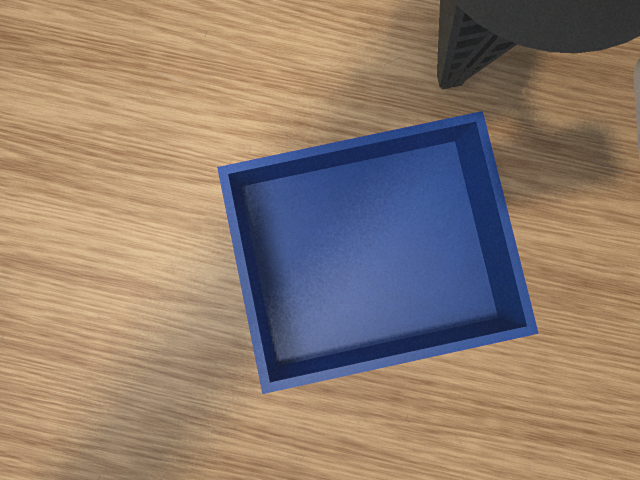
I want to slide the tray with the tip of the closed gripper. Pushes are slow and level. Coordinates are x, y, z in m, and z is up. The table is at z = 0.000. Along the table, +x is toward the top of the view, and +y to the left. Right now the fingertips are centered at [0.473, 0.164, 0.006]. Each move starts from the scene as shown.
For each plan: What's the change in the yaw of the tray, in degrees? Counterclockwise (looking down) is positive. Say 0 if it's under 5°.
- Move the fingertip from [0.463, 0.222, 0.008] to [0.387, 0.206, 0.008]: 0
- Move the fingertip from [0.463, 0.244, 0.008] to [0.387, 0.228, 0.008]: 12
